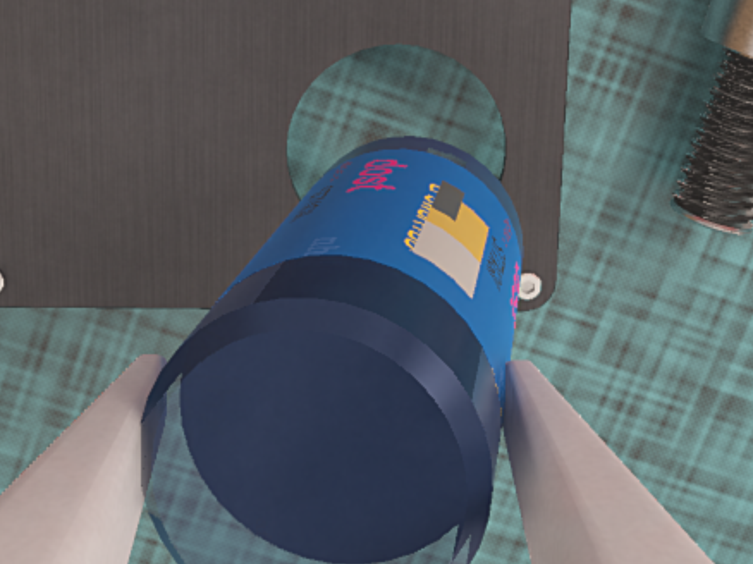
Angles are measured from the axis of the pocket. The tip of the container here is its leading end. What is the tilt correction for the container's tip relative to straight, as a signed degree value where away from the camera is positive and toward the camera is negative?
-4°
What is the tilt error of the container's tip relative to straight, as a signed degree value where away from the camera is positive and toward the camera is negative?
+4°
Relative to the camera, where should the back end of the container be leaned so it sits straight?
Away from the camera
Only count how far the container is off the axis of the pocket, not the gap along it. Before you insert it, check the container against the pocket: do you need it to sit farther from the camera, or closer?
Closer
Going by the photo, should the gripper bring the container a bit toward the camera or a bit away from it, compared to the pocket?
A bit toward the camera, 0.7 mm.
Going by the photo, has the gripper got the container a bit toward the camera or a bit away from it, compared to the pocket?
A bit away from the camera, 0.7 mm.
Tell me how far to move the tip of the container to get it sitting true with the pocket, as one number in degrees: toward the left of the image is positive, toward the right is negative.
10°
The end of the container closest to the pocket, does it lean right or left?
It leans right.
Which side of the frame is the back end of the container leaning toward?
Left
